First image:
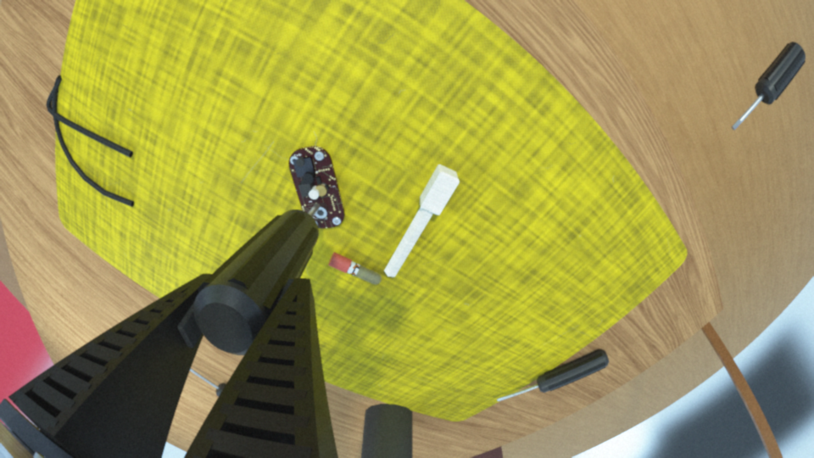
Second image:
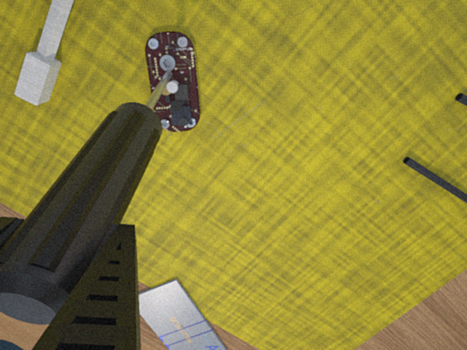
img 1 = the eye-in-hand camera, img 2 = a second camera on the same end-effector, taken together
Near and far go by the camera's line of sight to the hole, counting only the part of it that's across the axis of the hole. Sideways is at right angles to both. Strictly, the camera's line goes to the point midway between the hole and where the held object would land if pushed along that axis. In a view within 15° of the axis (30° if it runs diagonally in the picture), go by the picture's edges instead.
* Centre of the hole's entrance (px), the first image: (320, 212)
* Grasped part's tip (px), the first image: (317, 206)
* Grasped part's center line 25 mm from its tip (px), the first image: (308, 216)
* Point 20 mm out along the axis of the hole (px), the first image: (312, 231)
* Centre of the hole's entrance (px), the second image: (167, 63)
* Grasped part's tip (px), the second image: (169, 73)
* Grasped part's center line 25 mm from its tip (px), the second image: (156, 95)
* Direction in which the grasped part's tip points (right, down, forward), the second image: [0.10, -0.64, 0.76]
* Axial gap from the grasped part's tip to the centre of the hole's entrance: 1 mm
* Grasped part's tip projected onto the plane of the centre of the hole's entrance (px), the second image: (169, 73)
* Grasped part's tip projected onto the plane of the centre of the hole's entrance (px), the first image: (317, 205)
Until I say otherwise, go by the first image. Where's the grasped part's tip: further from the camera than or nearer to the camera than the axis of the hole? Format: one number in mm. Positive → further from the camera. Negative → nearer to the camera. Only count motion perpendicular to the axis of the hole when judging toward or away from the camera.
-4
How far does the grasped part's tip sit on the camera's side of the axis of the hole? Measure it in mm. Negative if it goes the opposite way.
4
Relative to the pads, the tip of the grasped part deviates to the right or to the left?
Left
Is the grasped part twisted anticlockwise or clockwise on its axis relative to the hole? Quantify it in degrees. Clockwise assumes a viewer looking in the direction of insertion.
Hard to tell from this view: probably between 31.0 degrees clockwise and 2.0 degrees anticlockwise. A closer look or another angle would help.
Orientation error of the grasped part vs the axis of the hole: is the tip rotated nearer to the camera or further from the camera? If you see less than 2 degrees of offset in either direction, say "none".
Further
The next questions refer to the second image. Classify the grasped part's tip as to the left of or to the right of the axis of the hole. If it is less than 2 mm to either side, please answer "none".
none
